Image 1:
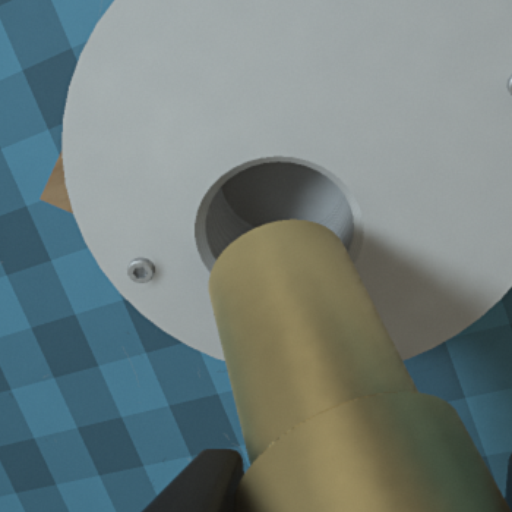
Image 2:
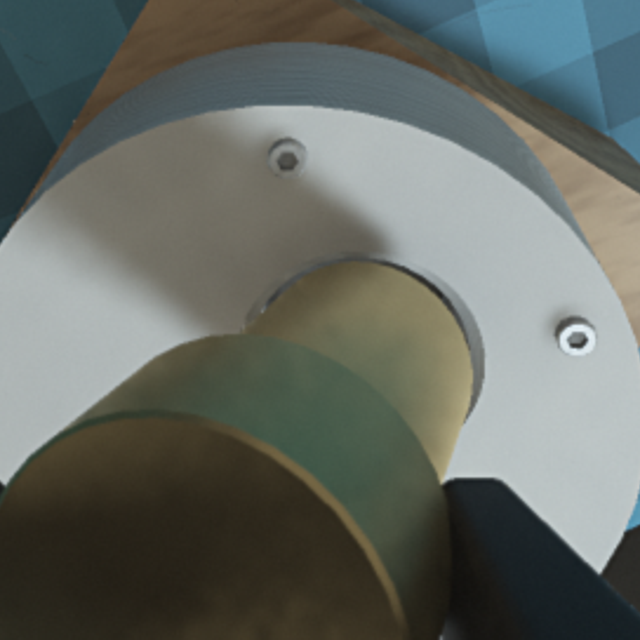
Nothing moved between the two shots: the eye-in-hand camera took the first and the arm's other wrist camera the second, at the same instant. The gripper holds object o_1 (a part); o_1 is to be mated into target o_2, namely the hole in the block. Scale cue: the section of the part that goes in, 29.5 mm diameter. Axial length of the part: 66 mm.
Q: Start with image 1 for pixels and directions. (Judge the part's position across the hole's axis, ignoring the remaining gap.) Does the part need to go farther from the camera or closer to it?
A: Closer to the camera, by 5.0 mm.
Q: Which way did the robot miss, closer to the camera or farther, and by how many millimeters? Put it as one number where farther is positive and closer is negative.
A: +5.0 mm
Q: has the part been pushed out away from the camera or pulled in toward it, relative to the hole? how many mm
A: pushed out away from the camera, 5.0 mm
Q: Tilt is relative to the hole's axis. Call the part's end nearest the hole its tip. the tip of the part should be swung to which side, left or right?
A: right
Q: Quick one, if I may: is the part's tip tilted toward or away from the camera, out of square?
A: Toward
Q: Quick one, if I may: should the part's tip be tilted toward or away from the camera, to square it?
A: Away
